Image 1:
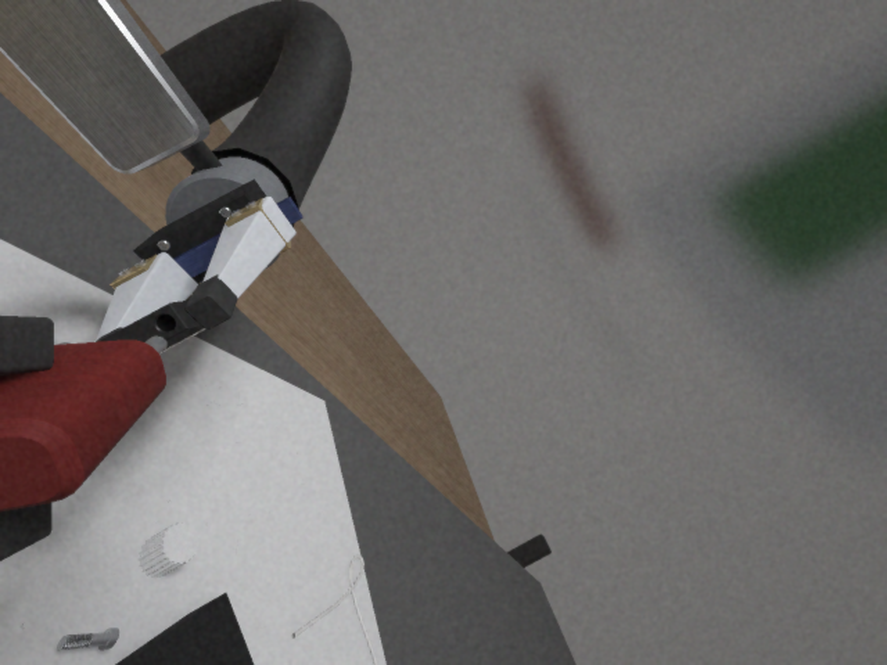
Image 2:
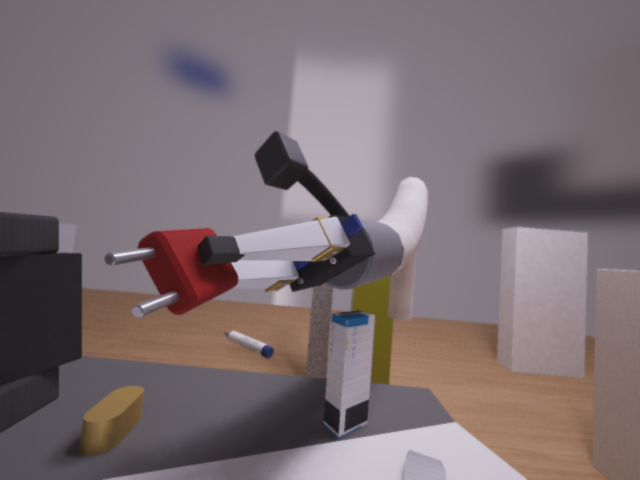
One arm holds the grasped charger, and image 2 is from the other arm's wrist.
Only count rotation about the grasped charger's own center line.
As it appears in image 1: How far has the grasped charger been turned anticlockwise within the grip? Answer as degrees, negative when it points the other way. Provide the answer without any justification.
5
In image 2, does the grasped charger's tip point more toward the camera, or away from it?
toward
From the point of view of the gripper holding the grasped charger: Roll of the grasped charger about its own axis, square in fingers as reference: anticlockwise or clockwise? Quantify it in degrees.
anticlockwise, 5 degrees
